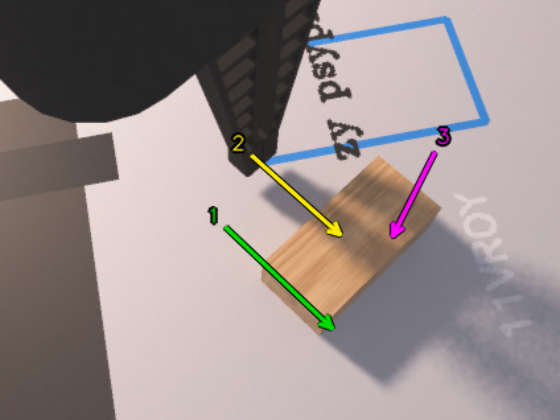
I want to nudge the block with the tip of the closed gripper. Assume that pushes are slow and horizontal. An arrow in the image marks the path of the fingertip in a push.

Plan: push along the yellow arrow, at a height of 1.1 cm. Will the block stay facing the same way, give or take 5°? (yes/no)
yes
